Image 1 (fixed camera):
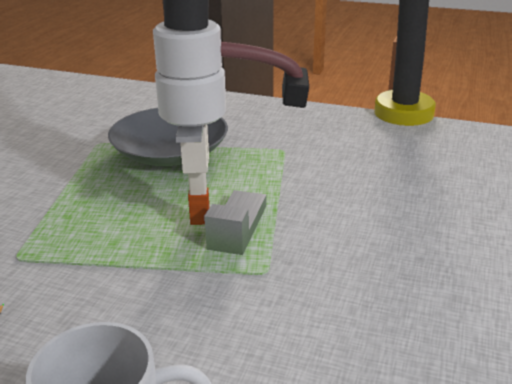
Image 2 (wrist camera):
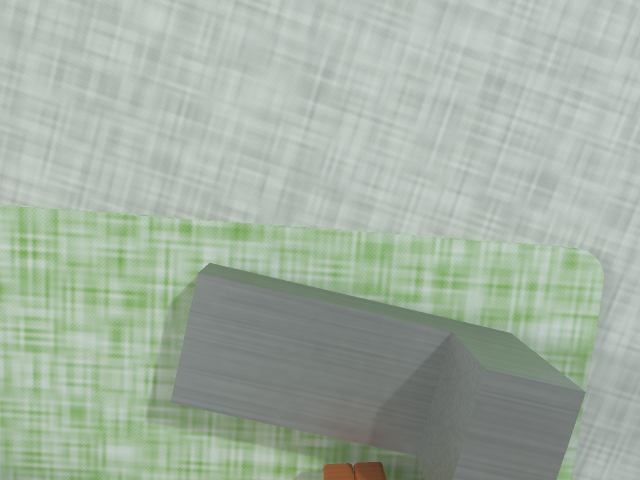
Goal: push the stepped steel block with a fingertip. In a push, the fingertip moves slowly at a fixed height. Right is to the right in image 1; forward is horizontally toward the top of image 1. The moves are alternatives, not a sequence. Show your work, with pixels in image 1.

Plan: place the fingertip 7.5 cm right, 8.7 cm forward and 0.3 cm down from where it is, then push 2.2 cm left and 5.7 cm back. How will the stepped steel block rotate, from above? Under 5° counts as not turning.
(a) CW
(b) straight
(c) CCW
Center of mass: (234, 221)
Path: (267, 182) to (248, 207)
Looking along the push, its line passes 0.1 cm right of the center of mass.
That leaves almost no lever to turn it.
Answer: b

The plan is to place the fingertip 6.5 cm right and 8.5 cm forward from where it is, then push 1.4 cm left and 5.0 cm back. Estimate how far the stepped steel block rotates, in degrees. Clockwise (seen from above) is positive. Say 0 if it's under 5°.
Center of mass: (234, 221)
Path: (258, 181) to (247, 202)
The line of the push goes through the center of mass.
That leaves almost no lever to turn it.
Answer: 0
